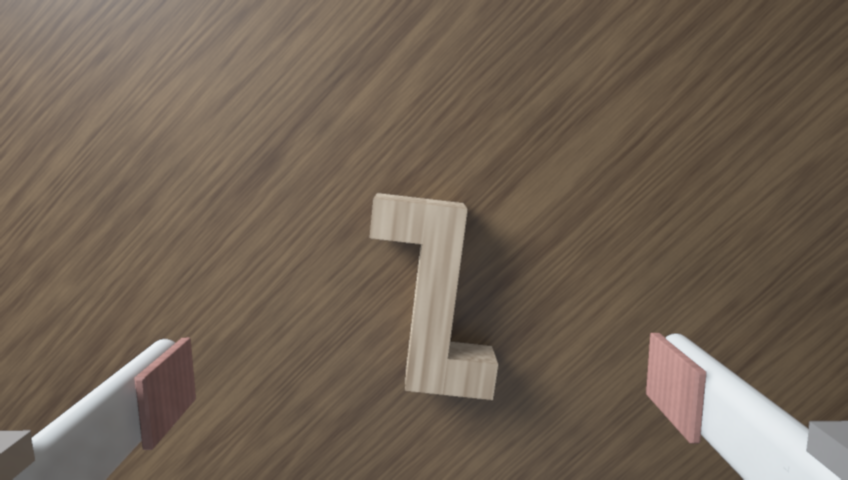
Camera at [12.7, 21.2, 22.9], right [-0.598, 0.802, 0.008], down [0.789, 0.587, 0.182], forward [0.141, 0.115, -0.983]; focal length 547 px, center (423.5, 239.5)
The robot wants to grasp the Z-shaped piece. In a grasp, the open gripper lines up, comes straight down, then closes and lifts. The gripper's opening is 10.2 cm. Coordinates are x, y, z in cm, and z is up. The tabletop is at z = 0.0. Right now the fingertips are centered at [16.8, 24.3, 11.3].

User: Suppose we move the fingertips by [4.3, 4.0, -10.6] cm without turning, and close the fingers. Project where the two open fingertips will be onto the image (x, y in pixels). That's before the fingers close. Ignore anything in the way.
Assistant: [318, 393] and [552, 391]

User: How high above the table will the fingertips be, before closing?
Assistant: 0.7 cm

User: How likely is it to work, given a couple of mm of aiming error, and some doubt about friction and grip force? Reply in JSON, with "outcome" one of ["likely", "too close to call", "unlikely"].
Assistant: {"outcome": "too close to call"}

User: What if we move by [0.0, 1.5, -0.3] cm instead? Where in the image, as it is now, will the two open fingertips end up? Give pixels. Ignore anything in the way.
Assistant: [253, 397] and [688, 392]

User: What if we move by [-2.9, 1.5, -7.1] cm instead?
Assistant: [357, 245] and [650, 242]
